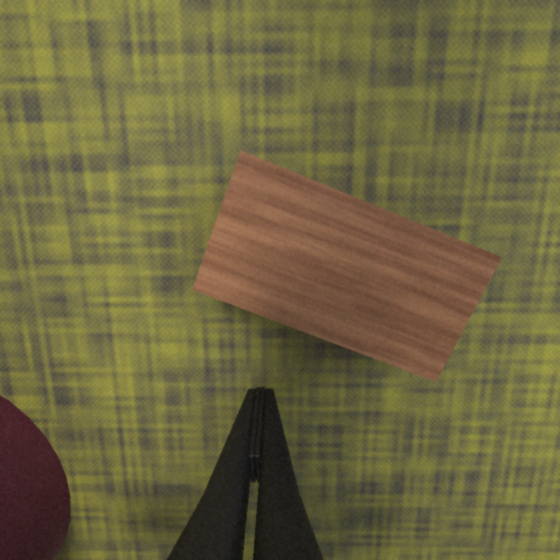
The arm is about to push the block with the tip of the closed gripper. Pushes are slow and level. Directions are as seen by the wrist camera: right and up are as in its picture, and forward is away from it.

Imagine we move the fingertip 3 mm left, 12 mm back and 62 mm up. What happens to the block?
It slides, and turns clockwise by about 35° (seen from above).

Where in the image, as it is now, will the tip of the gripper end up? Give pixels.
(250, 223)

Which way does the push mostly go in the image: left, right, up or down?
up

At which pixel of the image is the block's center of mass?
(335, 265)
